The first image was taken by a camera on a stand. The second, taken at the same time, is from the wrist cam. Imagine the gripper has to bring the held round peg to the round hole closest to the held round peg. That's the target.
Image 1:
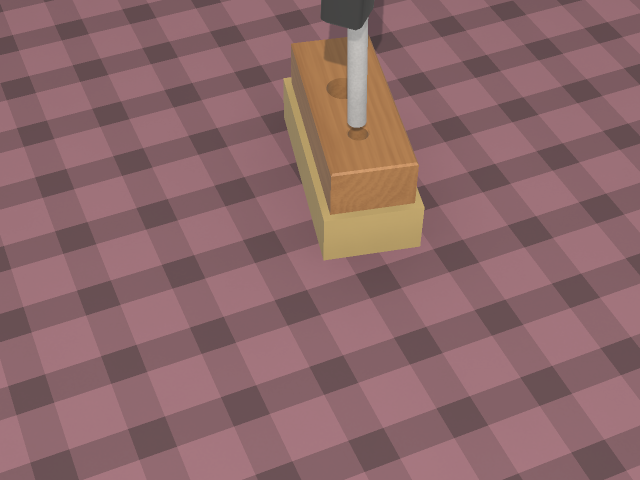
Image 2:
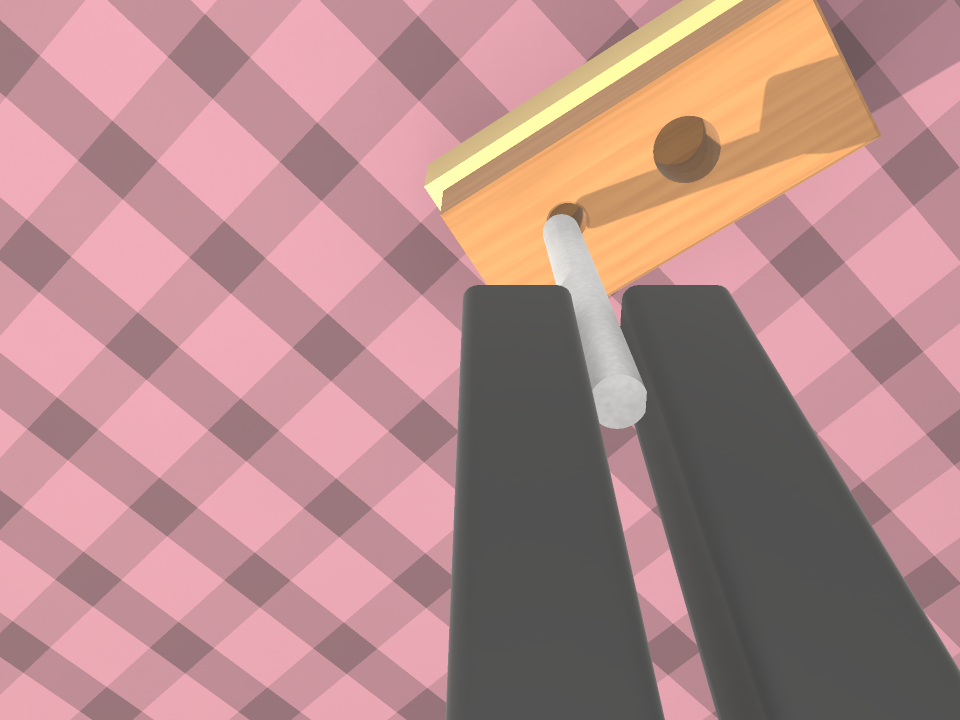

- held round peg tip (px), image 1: [356, 121]
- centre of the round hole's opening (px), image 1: [358, 132]
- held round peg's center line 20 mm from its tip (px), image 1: [357, 71]
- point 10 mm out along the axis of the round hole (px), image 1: [359, 109]
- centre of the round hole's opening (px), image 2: [568, 222]
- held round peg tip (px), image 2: [561, 232]
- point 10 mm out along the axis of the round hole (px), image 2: [573, 239]
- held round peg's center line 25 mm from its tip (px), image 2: [576, 276]
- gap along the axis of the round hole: 6.2 mm
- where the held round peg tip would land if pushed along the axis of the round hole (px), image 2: [558, 222]
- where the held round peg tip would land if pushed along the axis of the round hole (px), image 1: [356, 135]
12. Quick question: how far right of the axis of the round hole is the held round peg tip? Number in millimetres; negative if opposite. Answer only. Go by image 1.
-0.6
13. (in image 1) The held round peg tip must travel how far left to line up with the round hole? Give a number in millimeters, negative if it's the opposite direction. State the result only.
-0.6
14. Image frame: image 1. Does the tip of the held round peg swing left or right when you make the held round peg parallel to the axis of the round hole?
left
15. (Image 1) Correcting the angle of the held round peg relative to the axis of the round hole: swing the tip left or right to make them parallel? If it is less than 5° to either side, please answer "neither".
neither
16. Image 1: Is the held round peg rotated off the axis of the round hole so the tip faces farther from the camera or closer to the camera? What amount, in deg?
1° closer
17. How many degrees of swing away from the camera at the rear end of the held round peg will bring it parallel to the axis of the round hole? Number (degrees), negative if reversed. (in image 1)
-1
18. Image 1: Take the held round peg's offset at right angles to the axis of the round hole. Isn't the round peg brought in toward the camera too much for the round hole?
Yes
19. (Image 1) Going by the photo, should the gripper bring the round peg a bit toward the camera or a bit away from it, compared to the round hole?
A bit away from the camera, 1.6 mm.
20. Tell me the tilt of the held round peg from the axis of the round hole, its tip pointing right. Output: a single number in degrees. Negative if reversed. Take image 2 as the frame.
-1
